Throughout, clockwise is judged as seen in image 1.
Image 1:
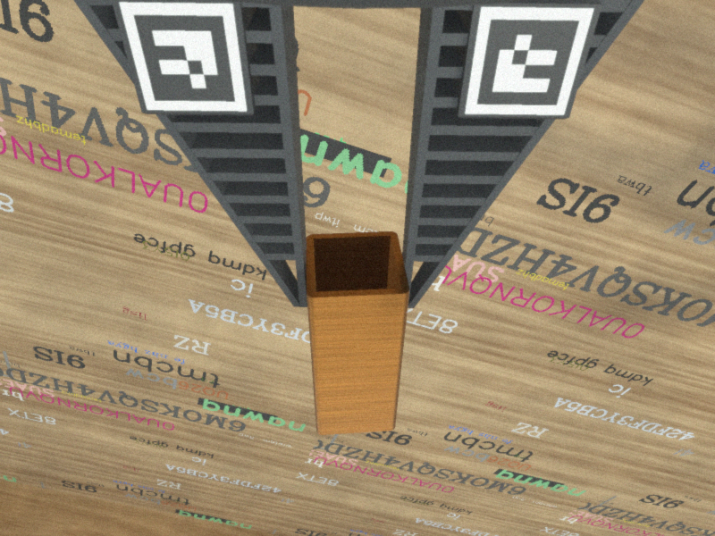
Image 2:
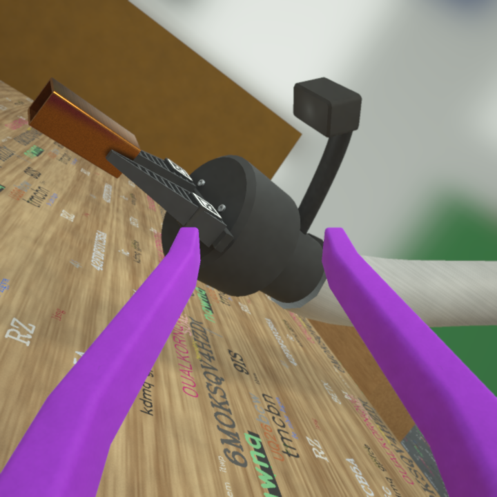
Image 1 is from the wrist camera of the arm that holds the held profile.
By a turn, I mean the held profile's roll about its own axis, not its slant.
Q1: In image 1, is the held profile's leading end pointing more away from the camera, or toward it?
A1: away
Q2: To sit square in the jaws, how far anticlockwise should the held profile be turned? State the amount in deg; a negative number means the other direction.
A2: -5
